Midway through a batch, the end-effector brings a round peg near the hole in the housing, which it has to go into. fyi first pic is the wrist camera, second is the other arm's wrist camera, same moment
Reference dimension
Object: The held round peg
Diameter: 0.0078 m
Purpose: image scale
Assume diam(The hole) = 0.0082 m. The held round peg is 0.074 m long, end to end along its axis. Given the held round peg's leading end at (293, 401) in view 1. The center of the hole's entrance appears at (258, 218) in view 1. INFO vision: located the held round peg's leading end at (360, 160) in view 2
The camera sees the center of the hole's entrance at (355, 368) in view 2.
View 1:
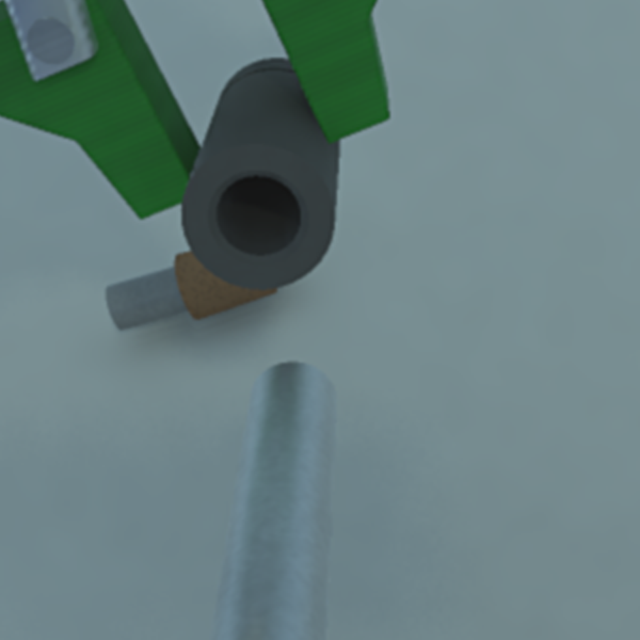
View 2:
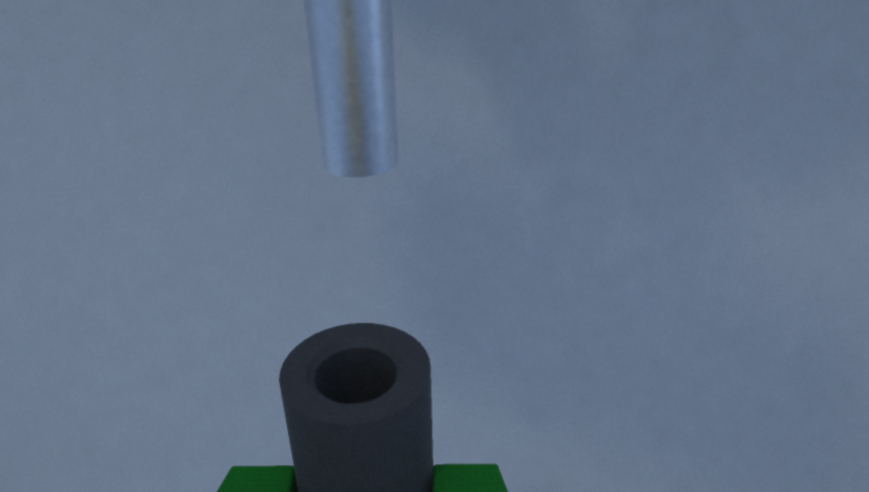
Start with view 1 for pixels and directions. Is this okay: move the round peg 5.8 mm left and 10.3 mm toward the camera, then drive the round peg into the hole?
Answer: Yes. It's already straight, so go ahead.
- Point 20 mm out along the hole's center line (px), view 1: (241, 298)
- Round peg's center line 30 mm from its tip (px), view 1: (273, 592)
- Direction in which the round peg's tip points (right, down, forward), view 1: [-0.04, -0.43, 0.90]
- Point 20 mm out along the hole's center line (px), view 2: (337, 186)
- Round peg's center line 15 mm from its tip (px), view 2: (348, 6)
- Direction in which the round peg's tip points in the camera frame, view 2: [0.02, 0.86, 0.52]
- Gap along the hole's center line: 17.0 mm
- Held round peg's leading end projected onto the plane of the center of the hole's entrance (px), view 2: (371, 298)
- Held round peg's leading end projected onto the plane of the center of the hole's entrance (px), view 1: (302, 324)
